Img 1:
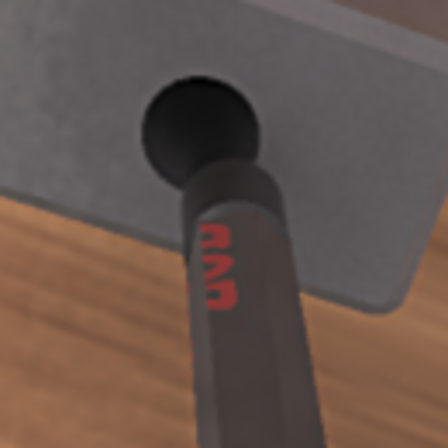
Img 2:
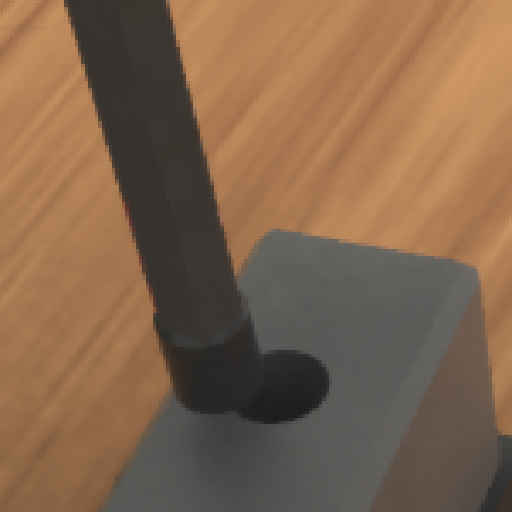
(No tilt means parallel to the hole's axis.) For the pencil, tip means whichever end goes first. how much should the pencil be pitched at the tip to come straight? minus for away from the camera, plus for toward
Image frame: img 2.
+3.3°
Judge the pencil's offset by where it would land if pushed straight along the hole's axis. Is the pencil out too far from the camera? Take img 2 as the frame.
No
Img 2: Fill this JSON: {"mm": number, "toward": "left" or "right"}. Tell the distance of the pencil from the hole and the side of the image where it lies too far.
{"mm": 5.1, "toward": "left"}
